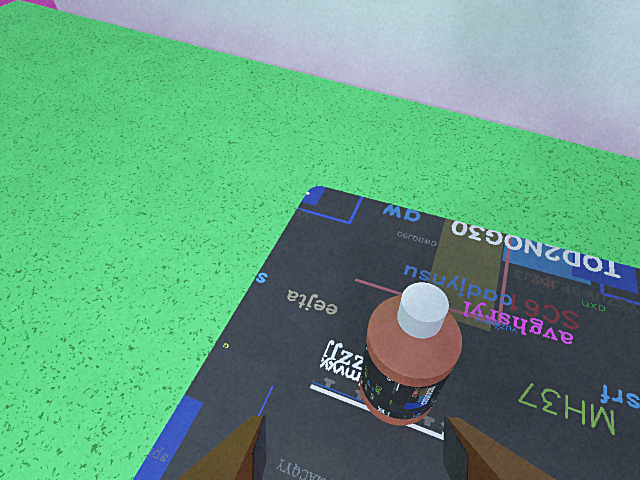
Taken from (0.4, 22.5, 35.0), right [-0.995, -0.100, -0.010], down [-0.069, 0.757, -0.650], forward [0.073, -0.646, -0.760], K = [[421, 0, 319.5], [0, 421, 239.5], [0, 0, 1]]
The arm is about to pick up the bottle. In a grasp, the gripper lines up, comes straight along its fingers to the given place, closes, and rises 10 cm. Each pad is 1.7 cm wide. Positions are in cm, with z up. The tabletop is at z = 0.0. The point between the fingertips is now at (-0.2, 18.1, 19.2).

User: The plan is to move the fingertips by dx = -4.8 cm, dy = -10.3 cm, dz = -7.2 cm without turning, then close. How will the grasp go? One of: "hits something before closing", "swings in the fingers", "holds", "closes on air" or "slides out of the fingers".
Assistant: holds

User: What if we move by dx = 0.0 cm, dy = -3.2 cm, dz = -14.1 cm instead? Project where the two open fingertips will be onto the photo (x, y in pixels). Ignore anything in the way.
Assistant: (298, 448) and (393, 449)

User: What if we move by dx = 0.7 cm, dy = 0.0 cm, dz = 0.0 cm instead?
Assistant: (246, 436) and (422, 437)

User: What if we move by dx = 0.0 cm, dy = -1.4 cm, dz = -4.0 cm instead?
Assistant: (281, 431) and (421, 433)

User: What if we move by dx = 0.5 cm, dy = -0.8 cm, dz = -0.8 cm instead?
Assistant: (260, 419) and (423, 420)

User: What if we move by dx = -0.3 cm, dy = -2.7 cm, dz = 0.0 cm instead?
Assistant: (286, 366) and (445, 367)

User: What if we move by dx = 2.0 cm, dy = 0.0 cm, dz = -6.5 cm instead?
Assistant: (239, 473) and (371, 475)
